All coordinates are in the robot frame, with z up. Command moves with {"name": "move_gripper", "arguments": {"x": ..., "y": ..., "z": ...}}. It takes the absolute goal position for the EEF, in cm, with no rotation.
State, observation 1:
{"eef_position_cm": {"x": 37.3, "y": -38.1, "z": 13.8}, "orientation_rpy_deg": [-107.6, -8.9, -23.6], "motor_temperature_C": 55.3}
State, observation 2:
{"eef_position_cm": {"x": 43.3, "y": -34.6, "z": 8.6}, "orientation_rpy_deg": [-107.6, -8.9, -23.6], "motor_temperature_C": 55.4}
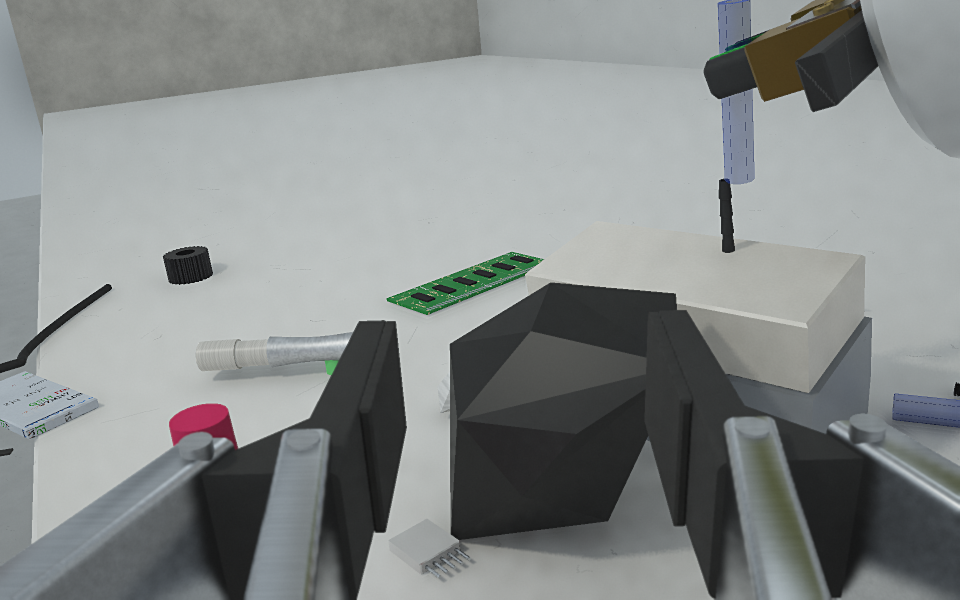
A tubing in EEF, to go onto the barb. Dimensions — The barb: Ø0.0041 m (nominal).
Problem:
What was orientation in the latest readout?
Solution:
[-107.6, -8.9, -23.6]
